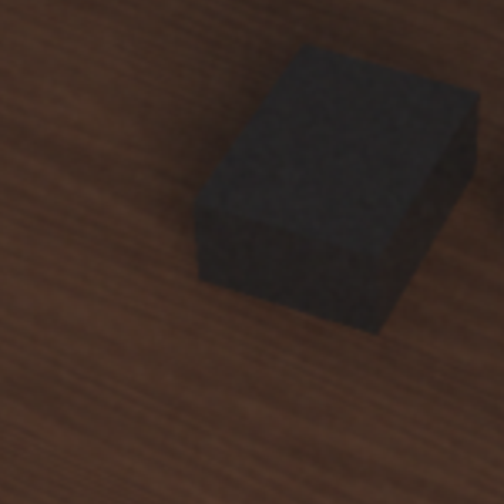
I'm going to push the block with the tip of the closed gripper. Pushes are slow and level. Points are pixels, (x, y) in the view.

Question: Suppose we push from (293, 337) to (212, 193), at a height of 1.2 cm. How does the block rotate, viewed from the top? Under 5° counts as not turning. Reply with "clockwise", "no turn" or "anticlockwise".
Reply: clockwise
